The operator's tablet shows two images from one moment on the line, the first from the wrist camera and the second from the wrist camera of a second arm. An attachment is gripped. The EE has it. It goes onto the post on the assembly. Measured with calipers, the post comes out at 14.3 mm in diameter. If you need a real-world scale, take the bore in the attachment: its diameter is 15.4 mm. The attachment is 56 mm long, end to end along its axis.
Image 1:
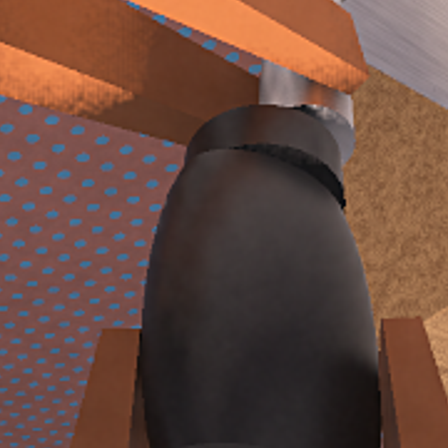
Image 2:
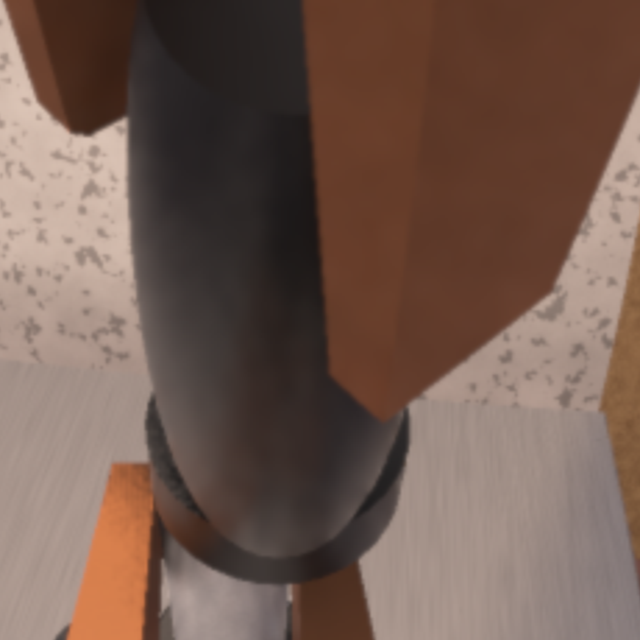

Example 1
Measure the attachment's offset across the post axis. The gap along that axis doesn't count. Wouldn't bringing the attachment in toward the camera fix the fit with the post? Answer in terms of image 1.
Yes
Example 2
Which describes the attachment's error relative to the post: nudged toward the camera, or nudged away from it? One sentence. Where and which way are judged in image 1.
It's nudged away from the camera.
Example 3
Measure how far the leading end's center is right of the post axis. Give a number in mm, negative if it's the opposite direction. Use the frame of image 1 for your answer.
-6.6
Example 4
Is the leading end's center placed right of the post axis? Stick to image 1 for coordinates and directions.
no
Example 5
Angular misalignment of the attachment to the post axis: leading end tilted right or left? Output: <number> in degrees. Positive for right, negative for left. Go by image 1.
-1
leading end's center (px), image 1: [262, 165]
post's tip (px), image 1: [307, 142]
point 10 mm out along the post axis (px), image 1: [309, 187]
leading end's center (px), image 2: [276, 474]
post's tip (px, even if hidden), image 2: [223, 454]
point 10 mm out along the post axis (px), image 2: [221, 396]
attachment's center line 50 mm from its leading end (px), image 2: [288, 41]
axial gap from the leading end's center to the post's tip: 3.6 mm
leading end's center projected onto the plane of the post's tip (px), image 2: [275, 493]
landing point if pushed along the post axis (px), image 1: [263, 149]
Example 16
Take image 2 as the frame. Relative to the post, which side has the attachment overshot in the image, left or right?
Right
